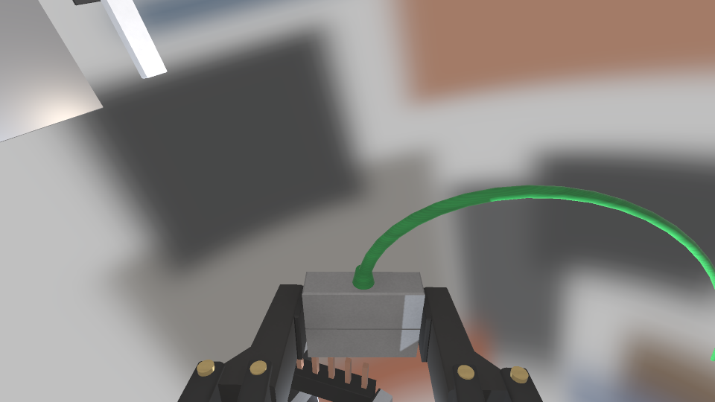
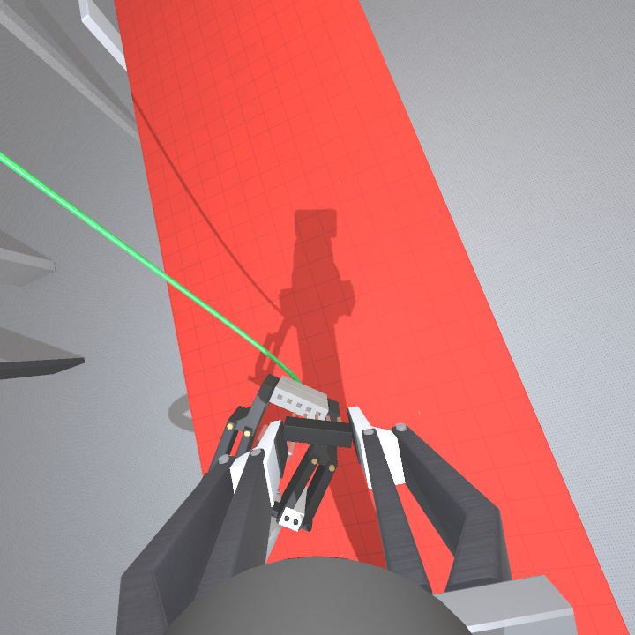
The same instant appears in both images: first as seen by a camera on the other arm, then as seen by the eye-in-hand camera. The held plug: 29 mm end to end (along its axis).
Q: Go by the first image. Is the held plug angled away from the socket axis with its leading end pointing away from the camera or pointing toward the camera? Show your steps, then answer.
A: Leading end at (331,355)
20 mm back along its center line: (332,381)
If it were straight, that would be at (332,382)
The difference has a component of 1.1 px away from the camera
At about 1.98 px/mm, that's 1.1 / 1.98 = 0.6 mm
Its tail end leans asin(0.6 / 20) = 2° that way, so its leading end points toward the camera
Answer: Toward

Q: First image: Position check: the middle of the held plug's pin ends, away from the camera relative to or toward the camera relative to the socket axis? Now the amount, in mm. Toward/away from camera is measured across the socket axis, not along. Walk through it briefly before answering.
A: The first image: leading end at (331,355), socket at (362,344)
The second image: leading end at (316,416), socket at (298,405)
Let g be the gap along the axis, d the offset away from the first image's camera, and s the offset to the right in the first image
s ≈ -13.5 mm
In the first image it looks 4.9 mm out along the axis: 0.61 g - 0.79 d - 0.05 s = 4.9
In the second image it looks 4.3 mm out along the axis: 0.37 g - 0.9 d - 0.23 s = 4.3
Solving: g = 11.1 mm, d = 3.3 mm
Answer: 3.3 mm away

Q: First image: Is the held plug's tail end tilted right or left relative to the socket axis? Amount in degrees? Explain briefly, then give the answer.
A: Leading end at (331,355)
20 mm back along its center line: (332,381)
If it were straight, that would be at (332,382)
The difference has a component of 0.5 px left
At about 2.11 px/mm, that's 0.5 / 2.11 = 0.2 mm
Its tail end leans asin(0.2 / 20) = 1° that way, so its leading end points right
Answer: 1° left

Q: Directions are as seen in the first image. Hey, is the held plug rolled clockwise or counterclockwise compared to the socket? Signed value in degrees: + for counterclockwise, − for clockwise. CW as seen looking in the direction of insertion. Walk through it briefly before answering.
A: Across its leading end, its midline runs from (295,345) to (368,366)
Matched to the socket, that would run from (292,355) to (369,355)
So it's rolled about 17° counterclockwise
Answer: 17

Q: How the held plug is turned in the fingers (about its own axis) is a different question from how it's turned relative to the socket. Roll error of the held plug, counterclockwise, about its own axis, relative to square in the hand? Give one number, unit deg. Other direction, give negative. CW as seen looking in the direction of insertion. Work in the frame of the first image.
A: -17
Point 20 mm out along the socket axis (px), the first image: (361,373)
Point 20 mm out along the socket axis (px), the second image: (296,417)
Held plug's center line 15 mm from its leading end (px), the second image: (316,425)
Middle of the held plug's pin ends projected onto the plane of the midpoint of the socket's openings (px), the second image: (316,410)
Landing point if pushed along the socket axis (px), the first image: (330,339)
